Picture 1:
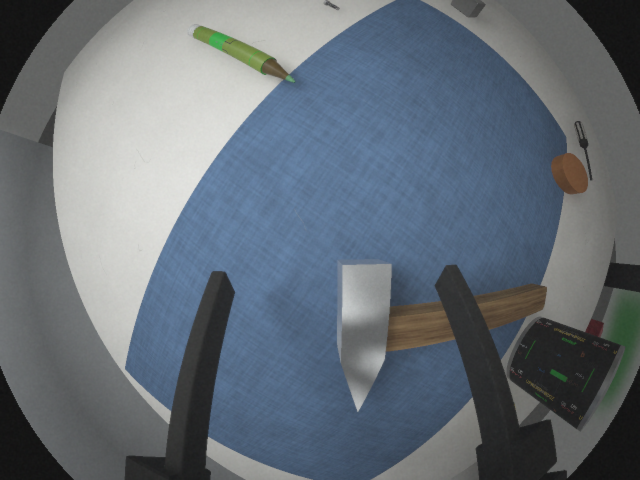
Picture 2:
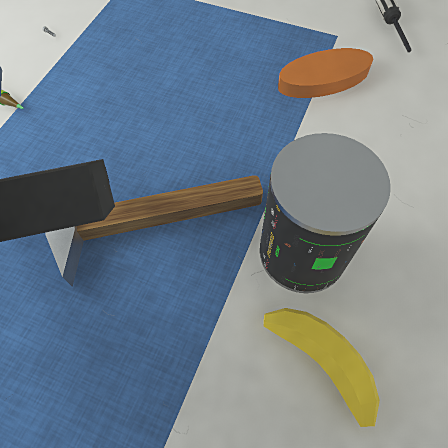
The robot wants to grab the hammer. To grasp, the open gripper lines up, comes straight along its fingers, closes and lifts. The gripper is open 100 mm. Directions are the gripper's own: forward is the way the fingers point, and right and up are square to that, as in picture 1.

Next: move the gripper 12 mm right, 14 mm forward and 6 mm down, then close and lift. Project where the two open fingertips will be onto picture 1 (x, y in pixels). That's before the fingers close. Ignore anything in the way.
(263, 268) and (443, 262)

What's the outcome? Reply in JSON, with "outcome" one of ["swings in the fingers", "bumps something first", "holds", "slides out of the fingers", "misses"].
{"outcome": "holds"}

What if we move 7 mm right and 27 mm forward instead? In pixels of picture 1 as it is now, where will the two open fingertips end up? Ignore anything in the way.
(256, 242) and (431, 239)

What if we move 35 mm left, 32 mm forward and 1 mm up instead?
(194, 236) and (361, 232)

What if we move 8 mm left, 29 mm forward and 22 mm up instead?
(221, 207) and (416, 204)

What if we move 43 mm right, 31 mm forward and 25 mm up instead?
(321, 195) and (485, 202)

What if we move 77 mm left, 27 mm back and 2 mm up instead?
(103, 307) and (270, 335)
